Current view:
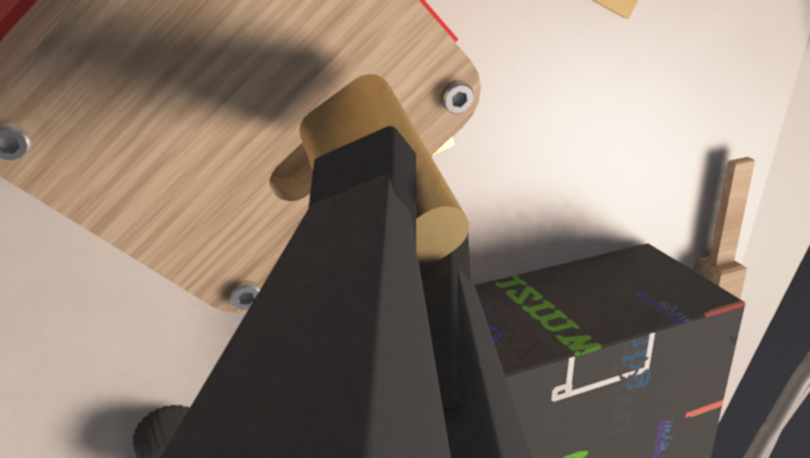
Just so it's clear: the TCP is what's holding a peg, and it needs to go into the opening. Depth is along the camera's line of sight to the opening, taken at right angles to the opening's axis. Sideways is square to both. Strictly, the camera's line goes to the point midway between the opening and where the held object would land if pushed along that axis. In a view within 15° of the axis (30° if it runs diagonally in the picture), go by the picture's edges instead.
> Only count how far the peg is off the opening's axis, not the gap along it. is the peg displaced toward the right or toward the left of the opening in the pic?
toward the right
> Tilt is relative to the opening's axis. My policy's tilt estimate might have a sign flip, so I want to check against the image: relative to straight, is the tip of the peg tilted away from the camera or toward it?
The tip is tilted toward the camera.
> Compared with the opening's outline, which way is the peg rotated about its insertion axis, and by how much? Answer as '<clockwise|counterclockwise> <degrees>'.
clockwise 7
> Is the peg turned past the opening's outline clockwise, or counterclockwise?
clockwise
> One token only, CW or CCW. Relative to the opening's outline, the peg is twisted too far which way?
CW
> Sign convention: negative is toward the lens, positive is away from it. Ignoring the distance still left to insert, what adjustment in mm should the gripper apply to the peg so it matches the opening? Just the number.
8
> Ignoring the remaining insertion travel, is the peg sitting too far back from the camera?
No.
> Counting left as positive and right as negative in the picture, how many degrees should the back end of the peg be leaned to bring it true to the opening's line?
-2°
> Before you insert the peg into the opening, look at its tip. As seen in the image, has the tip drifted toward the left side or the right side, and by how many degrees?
The right side, 2 degrees
